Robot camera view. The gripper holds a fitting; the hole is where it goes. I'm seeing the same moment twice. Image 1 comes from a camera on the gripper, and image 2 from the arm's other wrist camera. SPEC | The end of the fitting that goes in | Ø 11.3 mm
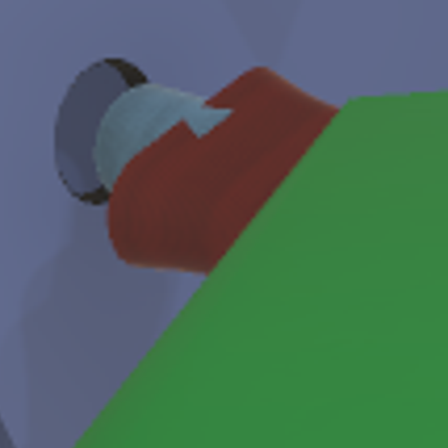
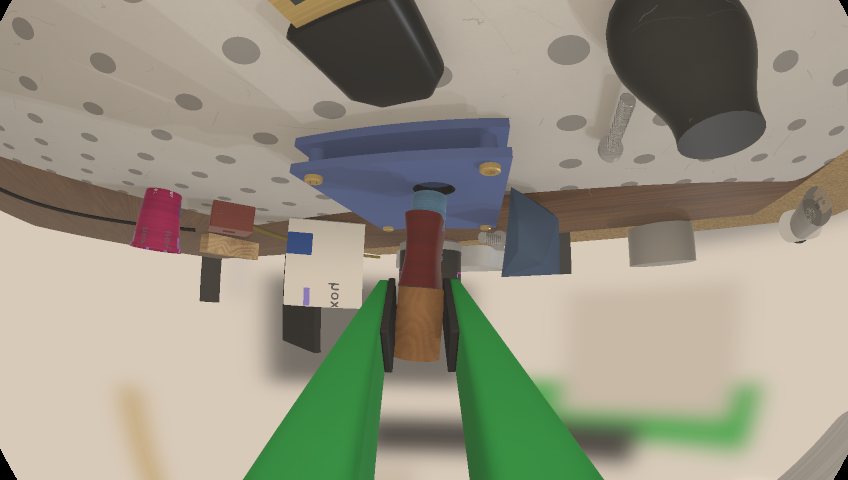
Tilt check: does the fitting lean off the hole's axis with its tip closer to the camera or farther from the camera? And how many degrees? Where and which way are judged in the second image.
4° farther
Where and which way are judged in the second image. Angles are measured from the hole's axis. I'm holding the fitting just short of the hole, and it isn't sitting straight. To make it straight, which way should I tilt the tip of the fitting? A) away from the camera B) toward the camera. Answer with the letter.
B
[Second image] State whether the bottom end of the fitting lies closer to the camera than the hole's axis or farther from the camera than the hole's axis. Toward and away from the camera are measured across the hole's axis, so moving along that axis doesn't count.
farther
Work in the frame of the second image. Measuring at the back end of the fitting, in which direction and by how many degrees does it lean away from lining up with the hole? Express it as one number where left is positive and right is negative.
+3°
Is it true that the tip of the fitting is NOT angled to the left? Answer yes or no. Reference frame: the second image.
yes
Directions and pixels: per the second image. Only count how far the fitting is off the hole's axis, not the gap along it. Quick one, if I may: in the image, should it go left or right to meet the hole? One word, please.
right
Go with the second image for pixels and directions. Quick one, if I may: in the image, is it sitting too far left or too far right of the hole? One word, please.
left
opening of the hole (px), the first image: (107, 131)
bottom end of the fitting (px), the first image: (137, 141)
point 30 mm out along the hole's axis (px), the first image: (378, 191)
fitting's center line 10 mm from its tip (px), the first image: (215, 168)
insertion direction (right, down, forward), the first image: [-0.85, -0.14, 0.51]
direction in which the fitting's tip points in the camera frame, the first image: [-0.82, -0.21, 0.54]
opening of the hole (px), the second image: (433, 189)
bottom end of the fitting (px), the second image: (429, 196)
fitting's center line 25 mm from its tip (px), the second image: (423, 272)
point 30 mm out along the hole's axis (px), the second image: (432, 283)
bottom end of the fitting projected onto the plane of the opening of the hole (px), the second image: (429, 191)
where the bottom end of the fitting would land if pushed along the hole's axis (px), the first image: (123, 138)
